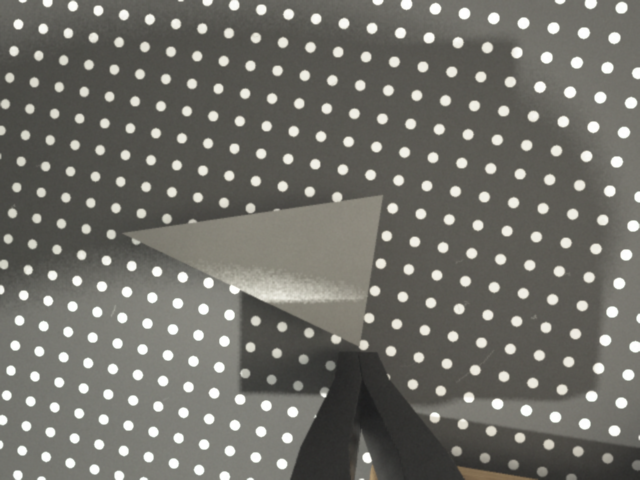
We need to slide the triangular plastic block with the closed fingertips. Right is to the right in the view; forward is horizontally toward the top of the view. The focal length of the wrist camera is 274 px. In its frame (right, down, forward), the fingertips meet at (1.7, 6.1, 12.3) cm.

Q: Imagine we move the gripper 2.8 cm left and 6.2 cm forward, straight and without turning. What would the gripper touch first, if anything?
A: The triangular plastic block

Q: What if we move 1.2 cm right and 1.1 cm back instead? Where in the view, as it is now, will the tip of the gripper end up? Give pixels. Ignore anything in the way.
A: (385, 400)

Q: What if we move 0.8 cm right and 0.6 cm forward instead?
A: (374, 362)

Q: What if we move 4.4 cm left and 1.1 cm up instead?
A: (252, 387)

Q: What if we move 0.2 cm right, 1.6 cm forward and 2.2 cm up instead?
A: (368, 362)
